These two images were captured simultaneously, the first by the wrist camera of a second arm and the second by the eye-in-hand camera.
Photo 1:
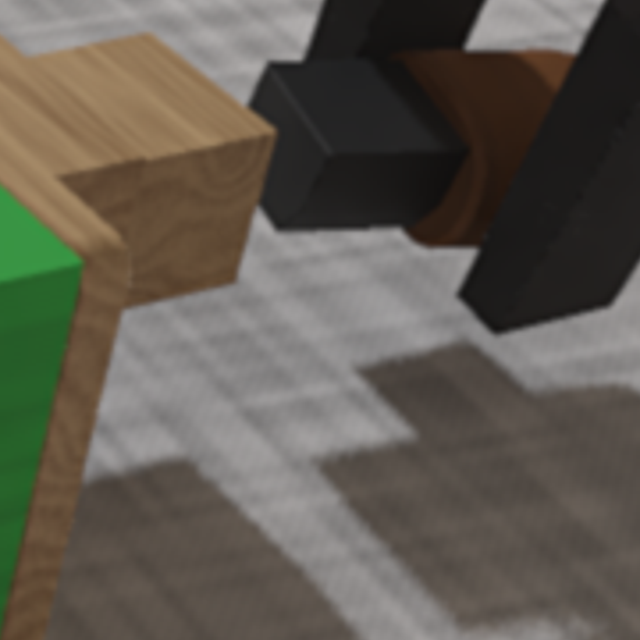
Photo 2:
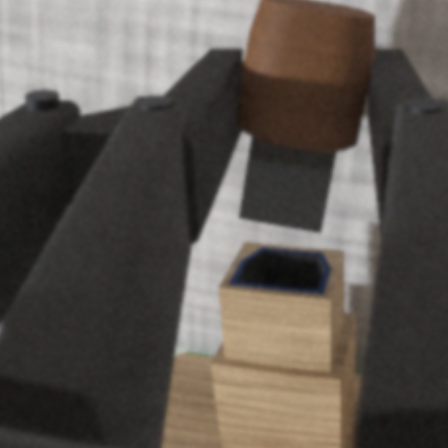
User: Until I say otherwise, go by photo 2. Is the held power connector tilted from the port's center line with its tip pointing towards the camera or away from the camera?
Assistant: towards

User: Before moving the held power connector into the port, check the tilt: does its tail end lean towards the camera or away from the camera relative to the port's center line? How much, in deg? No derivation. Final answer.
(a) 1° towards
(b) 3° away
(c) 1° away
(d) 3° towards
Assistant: b

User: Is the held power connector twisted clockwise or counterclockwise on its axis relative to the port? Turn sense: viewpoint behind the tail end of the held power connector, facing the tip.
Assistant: counterclockwise

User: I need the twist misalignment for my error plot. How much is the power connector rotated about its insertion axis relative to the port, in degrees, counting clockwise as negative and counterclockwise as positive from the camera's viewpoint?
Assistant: 8°

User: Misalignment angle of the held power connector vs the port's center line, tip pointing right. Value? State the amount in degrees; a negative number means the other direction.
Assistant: -10

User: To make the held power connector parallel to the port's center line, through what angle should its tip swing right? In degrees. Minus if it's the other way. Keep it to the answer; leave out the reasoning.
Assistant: 10

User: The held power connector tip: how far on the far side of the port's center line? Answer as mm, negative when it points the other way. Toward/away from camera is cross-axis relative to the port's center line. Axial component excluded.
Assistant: 2.3

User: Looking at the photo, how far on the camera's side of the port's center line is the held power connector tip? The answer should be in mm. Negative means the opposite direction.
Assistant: -2.3
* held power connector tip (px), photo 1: (274, 154)
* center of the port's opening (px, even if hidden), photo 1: (192, 156)
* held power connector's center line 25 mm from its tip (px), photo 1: (504, 147)
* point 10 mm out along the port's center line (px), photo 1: (280, 137)
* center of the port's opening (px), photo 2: (283, 269)
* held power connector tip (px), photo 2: (282, 213)
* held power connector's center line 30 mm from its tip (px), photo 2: (311, 48)
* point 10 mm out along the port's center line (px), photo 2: (282, 220)
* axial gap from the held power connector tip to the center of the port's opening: 10.3 mm
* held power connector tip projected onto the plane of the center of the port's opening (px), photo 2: (284, 262)
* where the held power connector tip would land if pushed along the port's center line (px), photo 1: (184, 174)

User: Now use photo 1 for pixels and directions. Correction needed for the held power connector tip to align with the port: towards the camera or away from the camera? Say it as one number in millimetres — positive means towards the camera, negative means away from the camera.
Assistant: 1.8
